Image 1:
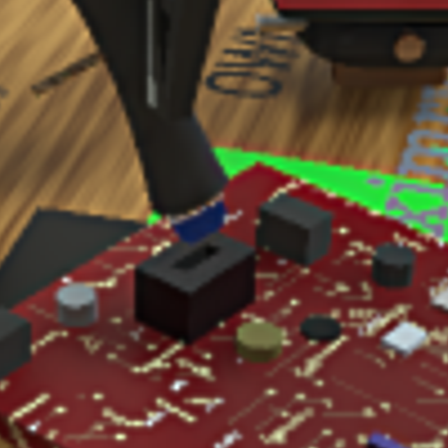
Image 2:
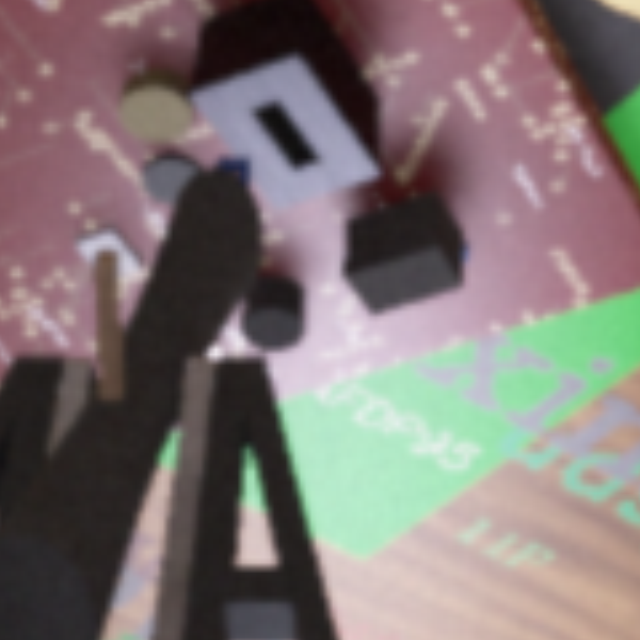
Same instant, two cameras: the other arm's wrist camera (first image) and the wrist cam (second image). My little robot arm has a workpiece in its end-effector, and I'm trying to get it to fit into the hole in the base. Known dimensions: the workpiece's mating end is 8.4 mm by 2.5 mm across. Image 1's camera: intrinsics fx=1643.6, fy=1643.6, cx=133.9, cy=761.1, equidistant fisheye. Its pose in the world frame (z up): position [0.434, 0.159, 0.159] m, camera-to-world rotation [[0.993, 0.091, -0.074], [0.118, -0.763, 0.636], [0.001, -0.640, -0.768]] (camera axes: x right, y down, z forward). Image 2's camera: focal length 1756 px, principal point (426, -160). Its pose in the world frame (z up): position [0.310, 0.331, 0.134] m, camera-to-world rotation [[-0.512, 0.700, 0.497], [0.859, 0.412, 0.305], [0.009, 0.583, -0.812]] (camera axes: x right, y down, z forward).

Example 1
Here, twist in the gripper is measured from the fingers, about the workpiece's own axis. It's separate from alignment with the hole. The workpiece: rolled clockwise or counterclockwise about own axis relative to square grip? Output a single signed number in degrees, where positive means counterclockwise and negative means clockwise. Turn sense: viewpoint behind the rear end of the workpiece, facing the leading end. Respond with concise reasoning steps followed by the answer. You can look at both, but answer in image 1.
Across its leading end, its midline runs from (188, 241) to (220, 224)
Square in the fingers, that would run from (188, 242) to (220, 224)
So it's rolled about 1° clockwise
=> -1
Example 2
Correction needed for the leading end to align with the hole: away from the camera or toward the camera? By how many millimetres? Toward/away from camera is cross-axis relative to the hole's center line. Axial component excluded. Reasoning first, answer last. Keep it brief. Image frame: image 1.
Image 1: leading end at (204, 233), hole at (196, 257)
Image 2: leading end at (241, 186), hole at (286, 136)
Let g be the gap along the axis, d the offset away from image 1's camera, and s the offset to the right in image 1
s ≈ 1.1 mm
In image 1 it looks 3.9 mm out along the axis: 0.84 g + 0.54 d = 3.9
In image 2 it looks -3.7 mm across the axis (right is positive): 0.93 d - 0.36 s = -3.7
Solving: g = 6.9 mm, d = -3.6 mm
=> away, 3.6 mm
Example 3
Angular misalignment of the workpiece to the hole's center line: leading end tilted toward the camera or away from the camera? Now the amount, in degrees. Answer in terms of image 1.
away, 16°
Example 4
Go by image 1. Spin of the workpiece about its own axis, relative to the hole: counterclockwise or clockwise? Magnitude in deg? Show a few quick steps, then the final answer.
Across its leading end, its midline runs from (188, 241) to (220, 224)
Matched to the hole, that would run from (193, 245) to (215, 220)
So it's rolled about 25° clockwise
=> clockwise, 25°
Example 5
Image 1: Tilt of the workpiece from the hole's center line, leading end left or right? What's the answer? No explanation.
right
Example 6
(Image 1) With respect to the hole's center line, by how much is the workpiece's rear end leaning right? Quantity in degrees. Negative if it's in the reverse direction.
-15
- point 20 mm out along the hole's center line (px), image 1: (199, 148)
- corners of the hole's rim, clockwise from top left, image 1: (170, 265), (206, 242), (221, 249), (186, 272)
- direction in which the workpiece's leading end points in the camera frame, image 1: [0.27, 0.40, 0.87]
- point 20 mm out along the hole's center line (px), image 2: (273, 305)
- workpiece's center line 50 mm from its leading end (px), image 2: (73, 536)
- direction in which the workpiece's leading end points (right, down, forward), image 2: [0.11, -0.25, 0.96]
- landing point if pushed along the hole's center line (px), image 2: (246, 131)
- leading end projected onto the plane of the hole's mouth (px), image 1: (203, 269)
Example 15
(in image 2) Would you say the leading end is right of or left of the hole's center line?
left
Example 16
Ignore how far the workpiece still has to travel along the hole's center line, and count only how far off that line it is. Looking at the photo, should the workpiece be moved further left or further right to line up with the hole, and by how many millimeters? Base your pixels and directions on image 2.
Further right, 3.7 mm
